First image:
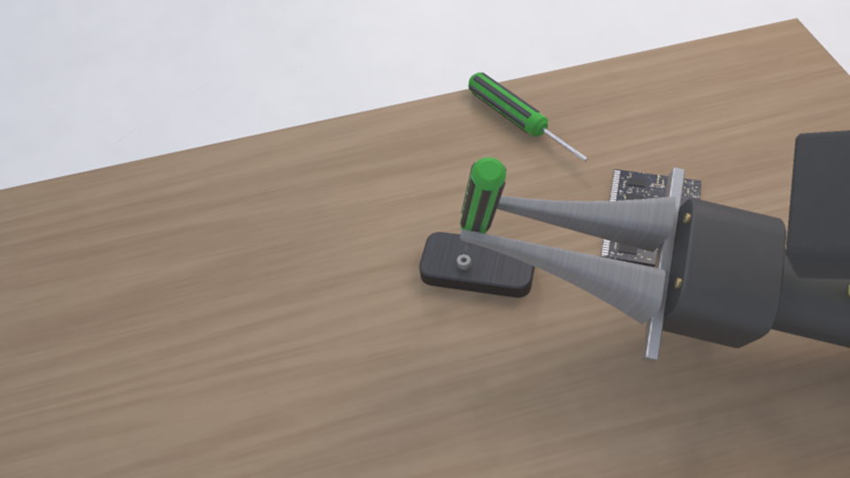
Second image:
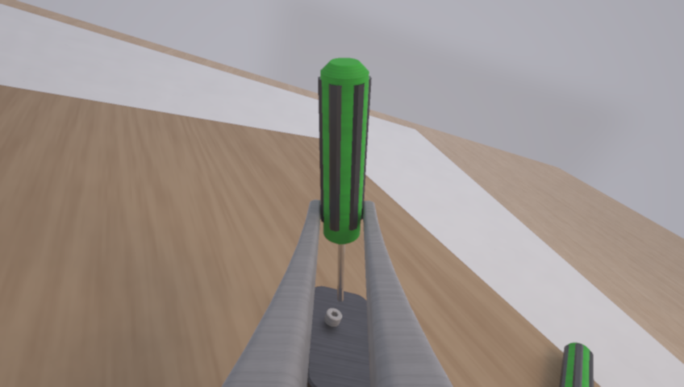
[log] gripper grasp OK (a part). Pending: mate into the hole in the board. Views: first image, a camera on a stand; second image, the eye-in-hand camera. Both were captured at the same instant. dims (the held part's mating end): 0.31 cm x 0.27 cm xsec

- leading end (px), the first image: [467, 249]
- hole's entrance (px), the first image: [463, 259]
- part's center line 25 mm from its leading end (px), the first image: [471, 235]
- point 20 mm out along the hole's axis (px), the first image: [462, 238]
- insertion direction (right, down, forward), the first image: [0.07, 0.62, 0.78]
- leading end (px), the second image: [340, 300]
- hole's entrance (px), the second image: [334, 313]
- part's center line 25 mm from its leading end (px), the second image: [341, 263]
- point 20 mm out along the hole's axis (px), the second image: [347, 282]
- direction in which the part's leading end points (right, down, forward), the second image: [-0.02, 0.82, 0.57]
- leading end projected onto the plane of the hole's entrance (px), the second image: [333, 317]
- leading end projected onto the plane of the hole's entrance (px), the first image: [467, 261]

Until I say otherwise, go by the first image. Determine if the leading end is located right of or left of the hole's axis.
right

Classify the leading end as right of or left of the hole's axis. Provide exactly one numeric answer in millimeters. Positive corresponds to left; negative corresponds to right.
-2.4

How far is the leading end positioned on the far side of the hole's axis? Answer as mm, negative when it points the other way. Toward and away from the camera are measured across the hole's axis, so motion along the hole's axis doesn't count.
-1.3

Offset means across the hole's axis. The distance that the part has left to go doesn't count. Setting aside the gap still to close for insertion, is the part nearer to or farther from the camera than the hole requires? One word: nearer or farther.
nearer

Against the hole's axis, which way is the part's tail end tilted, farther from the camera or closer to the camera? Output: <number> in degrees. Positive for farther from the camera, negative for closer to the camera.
-20

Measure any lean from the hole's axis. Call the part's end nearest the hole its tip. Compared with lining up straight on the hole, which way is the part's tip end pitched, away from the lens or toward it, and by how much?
Away from the lens, 20°

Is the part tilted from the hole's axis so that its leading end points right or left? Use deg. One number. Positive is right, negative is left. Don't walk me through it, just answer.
-6

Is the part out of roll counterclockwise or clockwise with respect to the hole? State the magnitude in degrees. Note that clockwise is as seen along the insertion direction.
Hard to tell from this view: somewhere between 13° clockwise and 32° counterclockwise. I'd look again from closer, or from another side.
